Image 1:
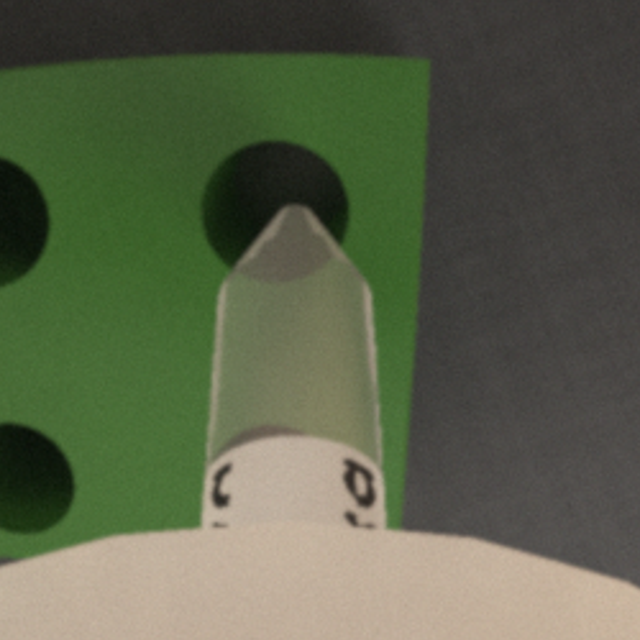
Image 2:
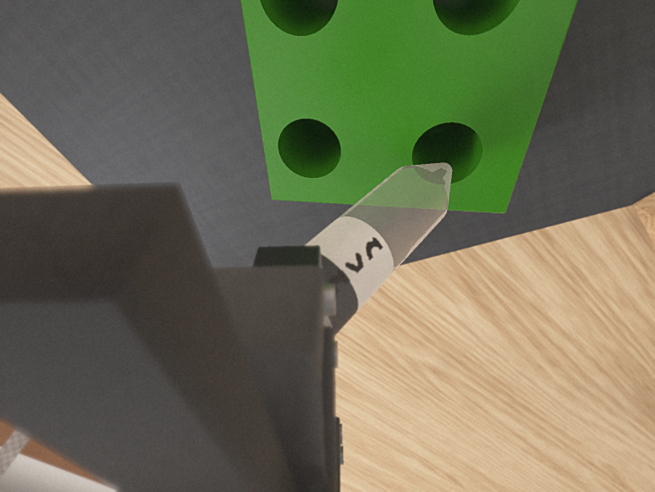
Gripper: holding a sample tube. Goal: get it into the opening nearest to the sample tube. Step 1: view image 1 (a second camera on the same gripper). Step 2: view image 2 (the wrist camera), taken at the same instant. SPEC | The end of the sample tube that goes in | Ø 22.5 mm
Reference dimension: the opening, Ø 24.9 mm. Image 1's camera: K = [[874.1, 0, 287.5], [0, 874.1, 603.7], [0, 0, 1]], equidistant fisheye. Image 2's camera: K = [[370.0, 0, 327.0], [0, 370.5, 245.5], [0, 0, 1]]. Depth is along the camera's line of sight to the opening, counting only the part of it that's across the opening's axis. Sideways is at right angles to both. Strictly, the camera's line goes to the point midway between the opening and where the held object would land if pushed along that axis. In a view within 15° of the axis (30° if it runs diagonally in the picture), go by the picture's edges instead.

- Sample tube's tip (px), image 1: (295, 218)
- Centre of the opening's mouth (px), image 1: (274, 212)
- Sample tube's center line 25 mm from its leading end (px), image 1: (294, 327)
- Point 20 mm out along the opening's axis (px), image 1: (264, 232)
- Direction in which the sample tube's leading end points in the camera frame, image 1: [0.01, -0.91, 0.42]
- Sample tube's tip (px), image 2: (444, 169)
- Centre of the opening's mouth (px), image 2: (446, 155)
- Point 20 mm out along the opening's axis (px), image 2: (451, 183)
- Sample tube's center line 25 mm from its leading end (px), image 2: (409, 203)
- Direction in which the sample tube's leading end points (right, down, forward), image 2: [0.64, -0.55, 0.54]
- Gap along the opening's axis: 0.0042 m
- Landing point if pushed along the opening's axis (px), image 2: (443, 164)
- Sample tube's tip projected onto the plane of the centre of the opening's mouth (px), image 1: (296, 214)
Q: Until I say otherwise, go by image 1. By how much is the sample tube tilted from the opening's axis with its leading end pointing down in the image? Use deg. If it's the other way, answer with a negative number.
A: -31
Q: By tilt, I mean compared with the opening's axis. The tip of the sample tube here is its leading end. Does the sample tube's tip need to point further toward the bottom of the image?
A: Yes
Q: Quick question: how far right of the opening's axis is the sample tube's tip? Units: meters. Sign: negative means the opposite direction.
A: 0.0037
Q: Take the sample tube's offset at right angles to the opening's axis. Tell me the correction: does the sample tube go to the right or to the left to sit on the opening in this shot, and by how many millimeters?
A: To the left, 3.7 millimeters
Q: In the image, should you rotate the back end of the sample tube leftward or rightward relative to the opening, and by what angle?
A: Leftward, 3°
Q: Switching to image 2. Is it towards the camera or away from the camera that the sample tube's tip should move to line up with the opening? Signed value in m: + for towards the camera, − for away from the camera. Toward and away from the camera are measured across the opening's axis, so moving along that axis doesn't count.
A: 0.0034
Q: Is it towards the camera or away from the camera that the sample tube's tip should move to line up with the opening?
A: Towards
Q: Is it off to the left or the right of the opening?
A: left
